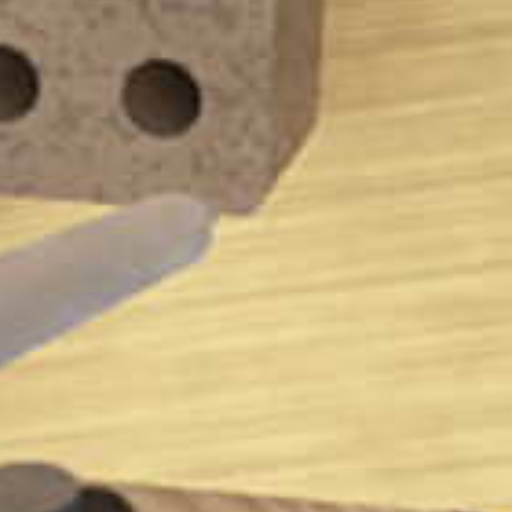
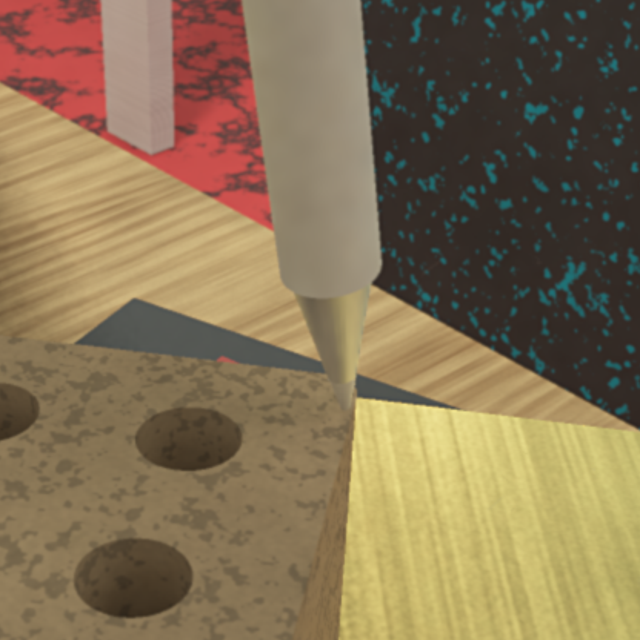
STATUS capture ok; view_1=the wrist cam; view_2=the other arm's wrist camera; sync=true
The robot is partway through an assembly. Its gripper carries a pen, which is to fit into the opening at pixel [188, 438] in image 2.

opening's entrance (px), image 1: [161, 98]
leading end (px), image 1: [218, 210]
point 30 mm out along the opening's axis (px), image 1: [85, 157]
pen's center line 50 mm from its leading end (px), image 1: [41, 290]
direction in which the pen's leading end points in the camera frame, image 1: [0.11, -0.10, 0.99]
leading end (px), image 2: [345, 407]
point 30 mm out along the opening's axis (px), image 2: [184, 130]
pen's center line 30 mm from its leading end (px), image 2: [313, 118]
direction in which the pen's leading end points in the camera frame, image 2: [0.18, 0.71, 0.68]
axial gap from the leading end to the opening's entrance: 0 mm
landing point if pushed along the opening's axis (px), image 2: [345, 409]
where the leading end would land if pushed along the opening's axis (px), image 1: [218, 210]
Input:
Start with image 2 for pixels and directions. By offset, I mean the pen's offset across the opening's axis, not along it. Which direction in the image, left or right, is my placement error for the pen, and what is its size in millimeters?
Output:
Right, 14 mm
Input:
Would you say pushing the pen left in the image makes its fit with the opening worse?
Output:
No
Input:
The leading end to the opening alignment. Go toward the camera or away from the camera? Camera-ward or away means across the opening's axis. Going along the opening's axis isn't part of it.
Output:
toward
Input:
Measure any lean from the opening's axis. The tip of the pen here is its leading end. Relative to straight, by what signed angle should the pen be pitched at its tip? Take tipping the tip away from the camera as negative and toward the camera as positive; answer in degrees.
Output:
+5°
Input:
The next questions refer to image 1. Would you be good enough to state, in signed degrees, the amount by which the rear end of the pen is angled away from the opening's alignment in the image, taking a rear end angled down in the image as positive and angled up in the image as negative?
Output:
-8°
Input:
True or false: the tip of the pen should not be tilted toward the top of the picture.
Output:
False
